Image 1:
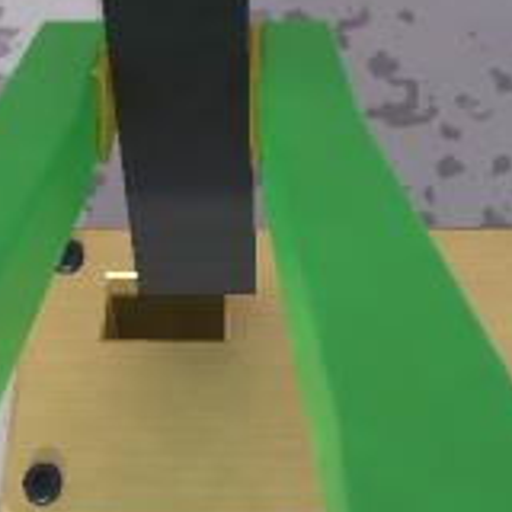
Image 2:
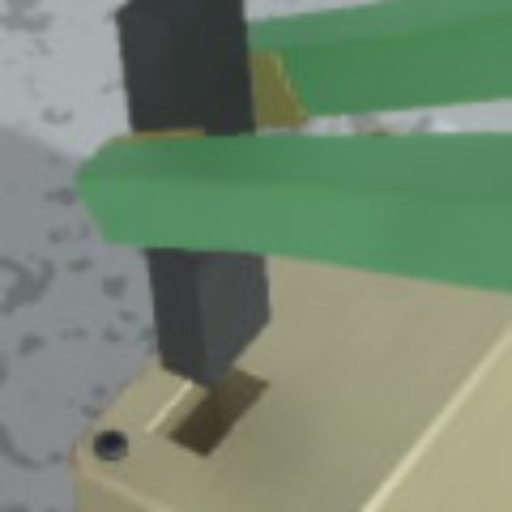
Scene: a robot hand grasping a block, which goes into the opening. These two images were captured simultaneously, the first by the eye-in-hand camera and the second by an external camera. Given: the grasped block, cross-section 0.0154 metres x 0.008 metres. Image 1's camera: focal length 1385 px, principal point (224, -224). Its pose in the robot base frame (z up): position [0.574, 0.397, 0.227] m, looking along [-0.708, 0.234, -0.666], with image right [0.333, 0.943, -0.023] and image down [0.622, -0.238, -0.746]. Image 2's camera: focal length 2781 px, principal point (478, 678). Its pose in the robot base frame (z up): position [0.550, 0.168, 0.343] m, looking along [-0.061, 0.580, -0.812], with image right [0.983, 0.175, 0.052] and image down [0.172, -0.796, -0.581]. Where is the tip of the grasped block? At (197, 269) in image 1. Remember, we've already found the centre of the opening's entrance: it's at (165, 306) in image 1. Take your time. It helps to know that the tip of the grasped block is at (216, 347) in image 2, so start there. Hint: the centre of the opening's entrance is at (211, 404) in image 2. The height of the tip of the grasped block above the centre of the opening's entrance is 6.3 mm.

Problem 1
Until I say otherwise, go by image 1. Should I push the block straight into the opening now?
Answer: Not yet. Tilt the block's back end 3° towards the camera, pivoting on its tip. Move the block 4.7 mm left and 1.3 mm towards the camera. Then slide it straight in.
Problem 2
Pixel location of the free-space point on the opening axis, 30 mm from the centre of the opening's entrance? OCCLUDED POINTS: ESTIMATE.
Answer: (153, 184)
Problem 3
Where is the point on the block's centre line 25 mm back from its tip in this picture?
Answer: (189, 155)
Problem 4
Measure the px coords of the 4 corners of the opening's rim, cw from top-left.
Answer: (108, 275), (226, 275), (225, 338), (103, 338)
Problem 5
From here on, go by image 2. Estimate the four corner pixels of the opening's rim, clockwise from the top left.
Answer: (216, 354), (270, 380), (205, 455), (151, 428)
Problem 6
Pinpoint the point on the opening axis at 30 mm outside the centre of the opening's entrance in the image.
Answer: (204, 251)
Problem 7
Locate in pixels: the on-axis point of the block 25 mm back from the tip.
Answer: (202, 215)
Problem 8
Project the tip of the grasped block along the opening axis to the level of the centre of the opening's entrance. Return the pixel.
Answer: (217, 378)
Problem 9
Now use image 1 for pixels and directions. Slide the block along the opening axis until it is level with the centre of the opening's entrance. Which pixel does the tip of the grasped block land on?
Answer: (199, 293)
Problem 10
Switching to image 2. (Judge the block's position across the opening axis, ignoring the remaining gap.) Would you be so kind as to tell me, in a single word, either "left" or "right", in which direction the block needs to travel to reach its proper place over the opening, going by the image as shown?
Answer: left
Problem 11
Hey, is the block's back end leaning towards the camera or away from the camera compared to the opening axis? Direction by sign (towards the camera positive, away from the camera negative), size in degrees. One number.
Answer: -1
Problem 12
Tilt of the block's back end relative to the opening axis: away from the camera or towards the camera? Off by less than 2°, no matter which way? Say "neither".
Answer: neither
